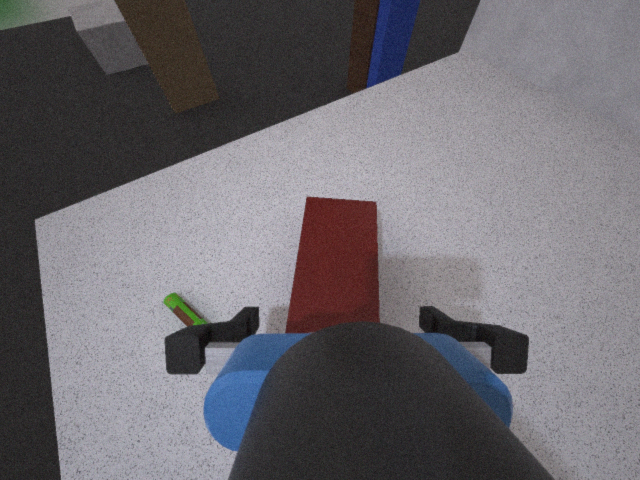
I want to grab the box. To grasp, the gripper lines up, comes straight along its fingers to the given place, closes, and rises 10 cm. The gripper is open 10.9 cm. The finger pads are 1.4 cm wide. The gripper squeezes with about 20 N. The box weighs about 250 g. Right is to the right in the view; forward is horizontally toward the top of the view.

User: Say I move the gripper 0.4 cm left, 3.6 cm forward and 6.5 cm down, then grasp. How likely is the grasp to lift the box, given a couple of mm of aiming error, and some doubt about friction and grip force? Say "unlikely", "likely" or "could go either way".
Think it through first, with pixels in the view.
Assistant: Open fingertips: [273, 294] and [384, 294]
Their height above the table: 4.9 cm
Way in: clear.
The fingers overlap it by 2.9 cm from their tips.
Width at the pads: 8.1 cm
Once gripped, the pads press on it about 5° from head-on.
Weight: about 250 g
Center of mass: [334, 285]
The pads can hold that.
Answer: likely

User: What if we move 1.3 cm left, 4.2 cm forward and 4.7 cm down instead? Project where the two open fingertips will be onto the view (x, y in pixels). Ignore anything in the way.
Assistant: [261, 282] and [378, 282]

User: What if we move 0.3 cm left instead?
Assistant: [255, 316] and [414, 316]

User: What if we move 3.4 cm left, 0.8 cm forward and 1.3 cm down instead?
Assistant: [218, 309] and [364, 309]

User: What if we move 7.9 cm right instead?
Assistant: [374, 316] and [534, 316]
